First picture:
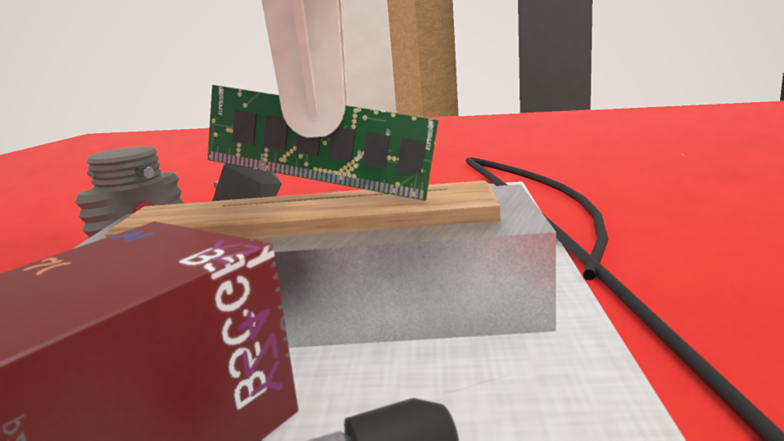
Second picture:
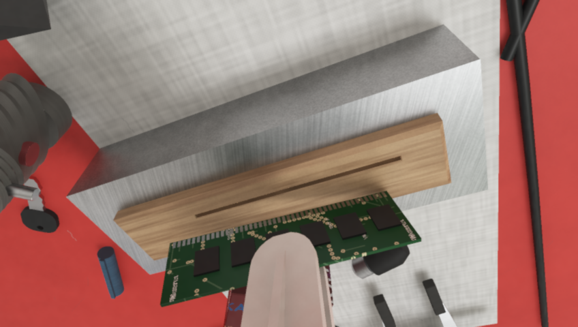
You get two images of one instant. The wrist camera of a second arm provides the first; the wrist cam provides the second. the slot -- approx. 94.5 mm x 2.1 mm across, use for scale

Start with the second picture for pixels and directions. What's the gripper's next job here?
Tilt the held module's tail end 10 degrees left and 9 degrees to the far side, pivoting on its leading end. Twist it 13 degrees counterclockwise, as seen from its tail end. Move the held module 4.2 mm right and 7.3 mm to the near side. Then slide it straight in.

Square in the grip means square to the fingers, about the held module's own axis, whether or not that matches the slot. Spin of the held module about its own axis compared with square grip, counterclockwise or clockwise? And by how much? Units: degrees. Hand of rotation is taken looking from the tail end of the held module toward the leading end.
13 degrees clockwise
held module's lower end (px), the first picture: x=312, y=179
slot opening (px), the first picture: x=333, y=197
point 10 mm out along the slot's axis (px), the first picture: x=330, y=173
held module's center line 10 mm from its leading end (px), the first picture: x=315, y=154
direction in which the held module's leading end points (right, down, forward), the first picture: [-0.14, 0.96, 0.23]
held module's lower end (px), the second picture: x=280, y=217
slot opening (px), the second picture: x=291, y=189
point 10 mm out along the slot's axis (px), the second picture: x=291, y=206
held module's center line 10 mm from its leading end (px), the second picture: x=284, y=232
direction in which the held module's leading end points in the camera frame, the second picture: [-0.17, -0.49, 0.85]
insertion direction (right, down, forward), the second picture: [0.00, -0.62, 0.78]
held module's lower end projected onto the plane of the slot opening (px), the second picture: x=281, y=201
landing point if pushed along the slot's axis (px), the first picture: x=315, y=202

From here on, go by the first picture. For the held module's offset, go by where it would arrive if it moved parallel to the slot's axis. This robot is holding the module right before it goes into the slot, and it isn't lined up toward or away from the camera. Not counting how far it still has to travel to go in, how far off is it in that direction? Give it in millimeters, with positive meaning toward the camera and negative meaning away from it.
+4.0 mm

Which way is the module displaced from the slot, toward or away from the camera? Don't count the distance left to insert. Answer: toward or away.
toward
